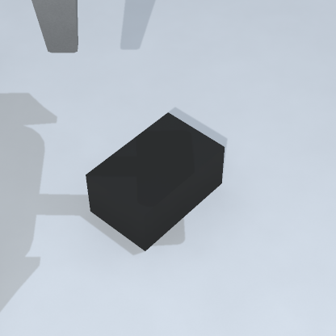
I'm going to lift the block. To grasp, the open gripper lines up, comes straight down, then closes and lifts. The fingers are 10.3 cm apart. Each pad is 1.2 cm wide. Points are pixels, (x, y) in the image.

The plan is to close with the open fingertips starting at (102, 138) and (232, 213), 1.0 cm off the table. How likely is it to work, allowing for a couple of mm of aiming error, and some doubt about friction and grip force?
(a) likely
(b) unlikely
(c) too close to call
a
